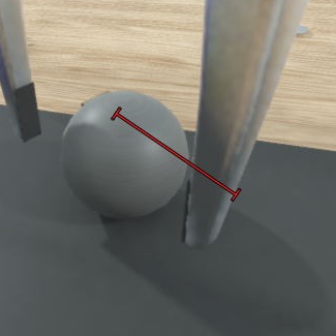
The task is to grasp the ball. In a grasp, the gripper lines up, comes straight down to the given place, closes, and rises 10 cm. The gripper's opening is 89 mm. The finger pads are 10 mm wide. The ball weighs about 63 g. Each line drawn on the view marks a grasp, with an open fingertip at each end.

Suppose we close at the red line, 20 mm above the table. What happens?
It slips out as the fingers close.
